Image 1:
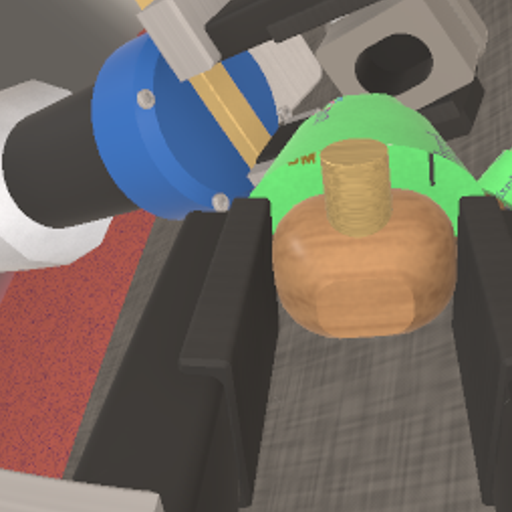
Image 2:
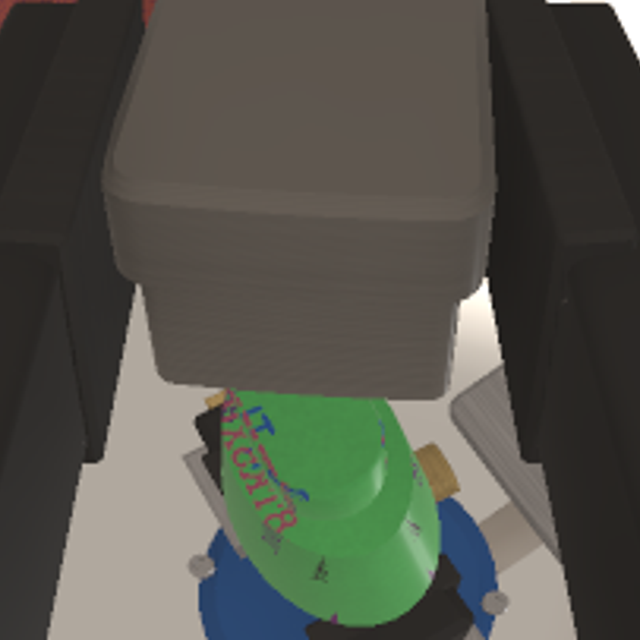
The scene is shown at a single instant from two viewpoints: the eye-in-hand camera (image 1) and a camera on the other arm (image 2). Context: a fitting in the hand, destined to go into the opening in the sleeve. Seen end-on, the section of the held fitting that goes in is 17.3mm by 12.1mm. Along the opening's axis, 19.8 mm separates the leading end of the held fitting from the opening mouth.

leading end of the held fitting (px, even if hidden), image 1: [364, 122]
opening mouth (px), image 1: [393, 66]
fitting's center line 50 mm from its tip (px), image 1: [365, 262]
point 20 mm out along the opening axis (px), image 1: [374, 113]
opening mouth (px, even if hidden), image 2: [315, 263]
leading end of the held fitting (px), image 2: [308, 414]
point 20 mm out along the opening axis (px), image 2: [317, 390]
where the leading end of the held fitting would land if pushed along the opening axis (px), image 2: [304, 290]
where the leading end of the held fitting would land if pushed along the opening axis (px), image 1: [383, 74]
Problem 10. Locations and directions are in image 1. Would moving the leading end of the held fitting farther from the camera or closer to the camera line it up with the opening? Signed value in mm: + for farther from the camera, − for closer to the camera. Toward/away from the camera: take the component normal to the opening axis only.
-2.9
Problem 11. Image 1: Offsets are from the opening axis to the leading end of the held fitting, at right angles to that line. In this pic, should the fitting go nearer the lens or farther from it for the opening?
Nearer
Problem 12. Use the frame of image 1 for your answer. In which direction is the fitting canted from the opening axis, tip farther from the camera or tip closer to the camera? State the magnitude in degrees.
farther, 14°
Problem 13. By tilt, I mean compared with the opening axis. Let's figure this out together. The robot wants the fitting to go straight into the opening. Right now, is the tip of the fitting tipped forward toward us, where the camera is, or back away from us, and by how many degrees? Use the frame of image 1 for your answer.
Back away from us, 14 degrees.
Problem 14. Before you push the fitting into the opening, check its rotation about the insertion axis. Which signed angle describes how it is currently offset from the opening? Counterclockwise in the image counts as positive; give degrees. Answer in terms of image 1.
-30°
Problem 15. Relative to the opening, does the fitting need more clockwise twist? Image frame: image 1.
No.
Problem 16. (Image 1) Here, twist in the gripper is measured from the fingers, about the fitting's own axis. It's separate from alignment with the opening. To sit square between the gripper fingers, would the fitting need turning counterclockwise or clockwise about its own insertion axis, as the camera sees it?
Clockwise
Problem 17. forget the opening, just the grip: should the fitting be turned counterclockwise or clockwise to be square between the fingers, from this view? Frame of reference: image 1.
clockwise
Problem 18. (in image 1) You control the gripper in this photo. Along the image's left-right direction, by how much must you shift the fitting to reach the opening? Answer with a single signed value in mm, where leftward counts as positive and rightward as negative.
-1.3 mm
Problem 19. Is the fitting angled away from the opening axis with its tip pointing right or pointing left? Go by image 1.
left
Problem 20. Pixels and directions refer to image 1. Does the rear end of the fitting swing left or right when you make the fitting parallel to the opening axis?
left
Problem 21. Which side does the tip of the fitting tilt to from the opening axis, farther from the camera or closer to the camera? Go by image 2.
closer
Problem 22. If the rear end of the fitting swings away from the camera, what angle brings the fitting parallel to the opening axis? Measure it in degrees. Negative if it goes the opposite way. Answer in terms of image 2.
-16
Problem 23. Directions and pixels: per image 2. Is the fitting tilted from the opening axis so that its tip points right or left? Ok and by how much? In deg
left, 3°
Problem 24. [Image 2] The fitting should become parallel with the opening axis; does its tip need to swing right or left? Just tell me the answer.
right
